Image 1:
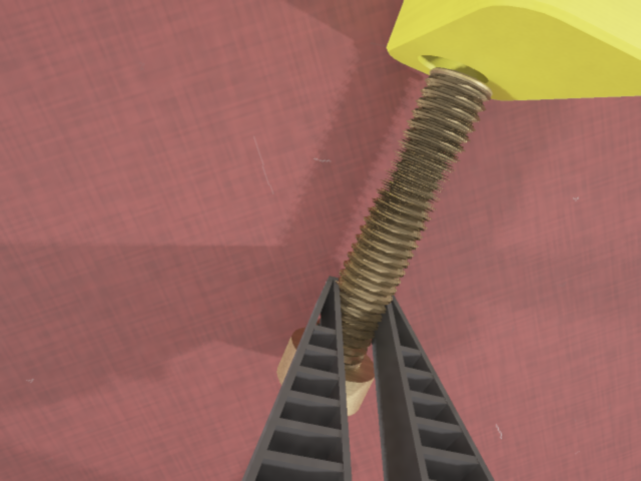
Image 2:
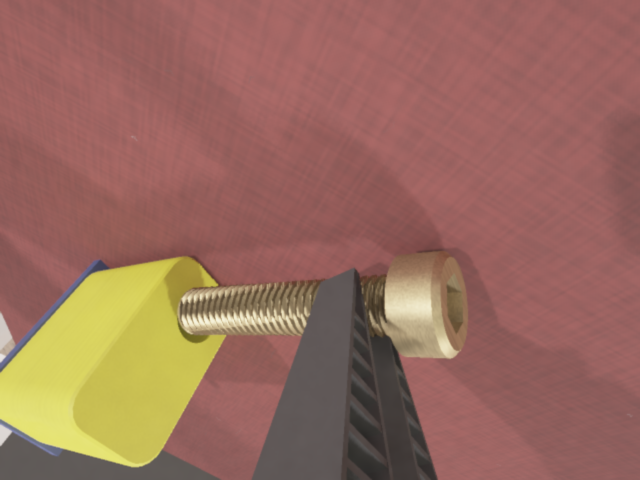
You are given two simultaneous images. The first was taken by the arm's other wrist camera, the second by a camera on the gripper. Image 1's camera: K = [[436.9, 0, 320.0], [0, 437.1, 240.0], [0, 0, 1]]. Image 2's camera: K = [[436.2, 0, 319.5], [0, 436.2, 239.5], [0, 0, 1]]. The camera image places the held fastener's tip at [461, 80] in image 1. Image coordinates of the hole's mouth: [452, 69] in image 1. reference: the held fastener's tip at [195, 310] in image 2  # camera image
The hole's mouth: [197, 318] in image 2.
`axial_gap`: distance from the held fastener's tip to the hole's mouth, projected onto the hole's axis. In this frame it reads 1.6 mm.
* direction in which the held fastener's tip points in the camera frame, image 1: [0.39, -0.90, -0.22]
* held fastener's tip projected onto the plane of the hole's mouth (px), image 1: [463, 75]
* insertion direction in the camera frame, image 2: [-0.82, 0.14, 0.56]
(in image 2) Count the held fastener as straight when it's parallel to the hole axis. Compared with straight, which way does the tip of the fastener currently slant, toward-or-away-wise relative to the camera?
Toward the camera
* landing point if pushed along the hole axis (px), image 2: [192, 311]
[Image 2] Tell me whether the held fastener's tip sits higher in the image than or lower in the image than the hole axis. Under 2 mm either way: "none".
higher
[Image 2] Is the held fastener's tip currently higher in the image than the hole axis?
yes
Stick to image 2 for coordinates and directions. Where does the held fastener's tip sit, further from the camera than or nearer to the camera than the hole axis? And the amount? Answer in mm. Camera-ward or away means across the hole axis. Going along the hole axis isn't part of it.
3 mm nearer
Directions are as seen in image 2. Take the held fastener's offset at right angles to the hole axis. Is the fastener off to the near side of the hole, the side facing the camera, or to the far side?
near
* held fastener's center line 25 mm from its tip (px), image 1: [423, 161]
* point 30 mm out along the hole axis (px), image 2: [248, 315]
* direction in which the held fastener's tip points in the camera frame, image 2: [-0.84, 0.11, 0.53]
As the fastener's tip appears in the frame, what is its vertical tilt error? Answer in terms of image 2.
Tip tilted up
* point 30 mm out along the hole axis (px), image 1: [411, 168]
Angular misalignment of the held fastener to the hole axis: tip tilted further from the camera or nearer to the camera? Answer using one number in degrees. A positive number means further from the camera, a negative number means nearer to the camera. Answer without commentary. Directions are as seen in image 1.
0.7
